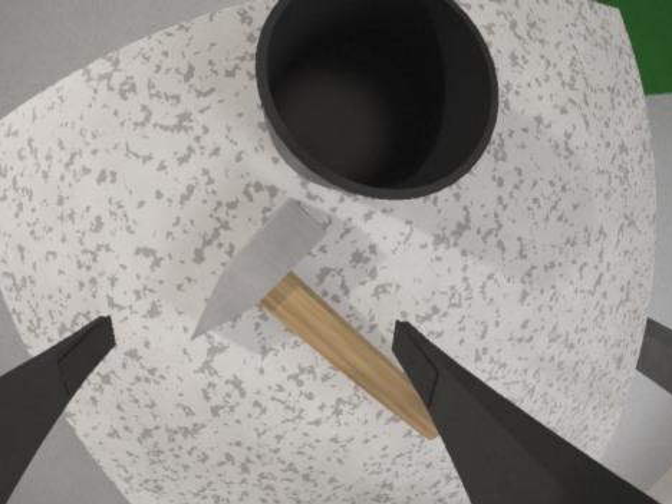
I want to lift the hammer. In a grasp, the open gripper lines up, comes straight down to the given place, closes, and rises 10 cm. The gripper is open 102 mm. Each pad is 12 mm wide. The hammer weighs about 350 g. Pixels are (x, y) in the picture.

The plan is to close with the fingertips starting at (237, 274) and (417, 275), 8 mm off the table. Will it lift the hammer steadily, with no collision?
No.
